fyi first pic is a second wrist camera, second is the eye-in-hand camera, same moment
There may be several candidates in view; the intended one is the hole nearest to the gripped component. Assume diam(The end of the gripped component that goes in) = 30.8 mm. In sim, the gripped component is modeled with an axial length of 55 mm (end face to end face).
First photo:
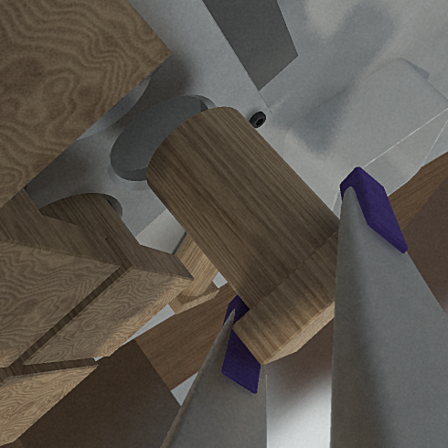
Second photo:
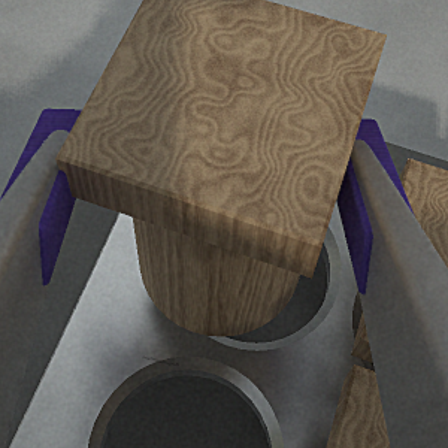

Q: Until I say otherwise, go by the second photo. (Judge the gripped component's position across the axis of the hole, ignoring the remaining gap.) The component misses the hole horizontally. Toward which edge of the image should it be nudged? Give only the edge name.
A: right

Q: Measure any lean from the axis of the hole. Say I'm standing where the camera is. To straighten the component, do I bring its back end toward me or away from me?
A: Toward

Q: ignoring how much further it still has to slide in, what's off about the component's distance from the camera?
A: it's too close

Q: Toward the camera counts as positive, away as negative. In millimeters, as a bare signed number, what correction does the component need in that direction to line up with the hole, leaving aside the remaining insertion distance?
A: -4
